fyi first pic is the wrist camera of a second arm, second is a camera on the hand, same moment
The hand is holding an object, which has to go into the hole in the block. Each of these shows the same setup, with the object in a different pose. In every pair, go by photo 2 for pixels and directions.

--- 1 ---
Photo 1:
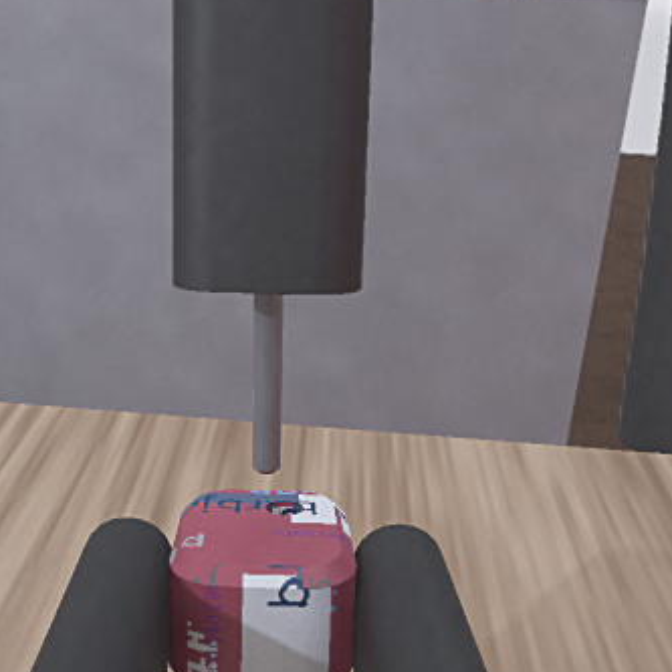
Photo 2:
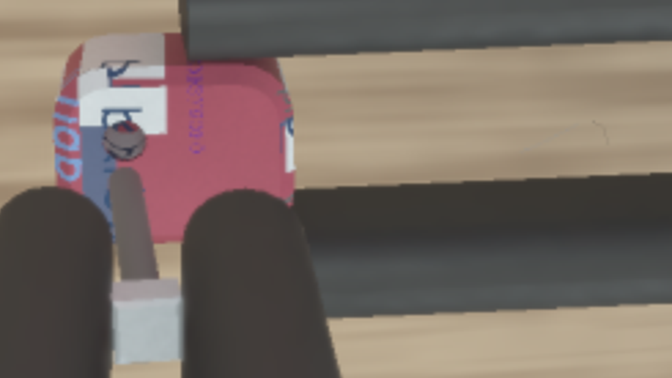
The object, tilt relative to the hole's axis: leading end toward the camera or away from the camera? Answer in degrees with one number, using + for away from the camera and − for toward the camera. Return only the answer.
0.0
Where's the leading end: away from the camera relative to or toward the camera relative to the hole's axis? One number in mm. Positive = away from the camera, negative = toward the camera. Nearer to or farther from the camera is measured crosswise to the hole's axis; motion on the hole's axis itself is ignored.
2.8
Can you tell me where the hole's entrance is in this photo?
[124, 141]
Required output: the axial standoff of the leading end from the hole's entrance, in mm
5.6 mm

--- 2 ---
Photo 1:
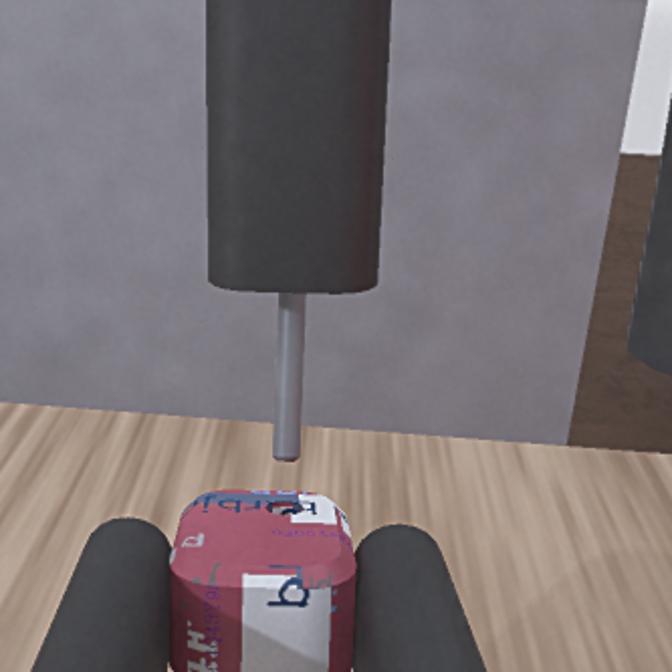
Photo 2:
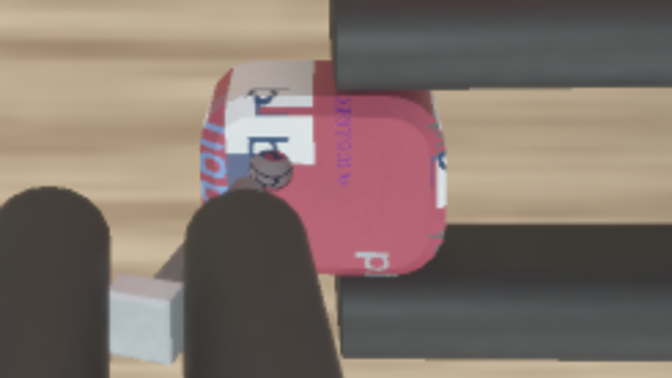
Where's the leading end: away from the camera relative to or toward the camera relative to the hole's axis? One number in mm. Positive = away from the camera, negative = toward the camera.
0.3
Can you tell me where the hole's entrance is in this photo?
[271, 170]
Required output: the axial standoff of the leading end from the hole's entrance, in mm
6.3 mm

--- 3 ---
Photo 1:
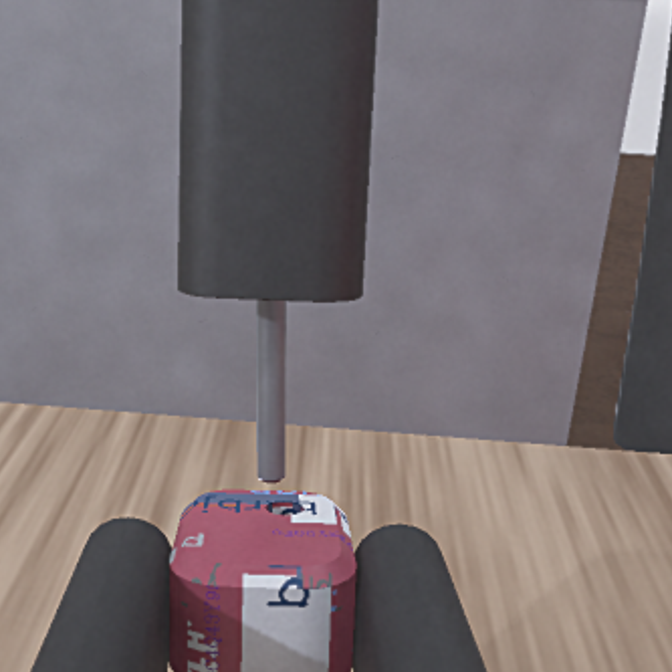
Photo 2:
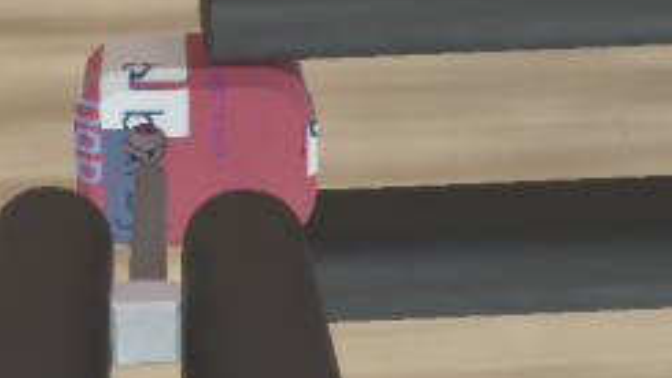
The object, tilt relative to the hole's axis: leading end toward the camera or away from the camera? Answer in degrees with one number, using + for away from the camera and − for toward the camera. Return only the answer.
-1.2
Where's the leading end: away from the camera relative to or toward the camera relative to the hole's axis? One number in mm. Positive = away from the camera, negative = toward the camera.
2.1
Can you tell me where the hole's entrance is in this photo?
[146, 143]
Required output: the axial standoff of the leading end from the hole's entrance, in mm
4.4 mm
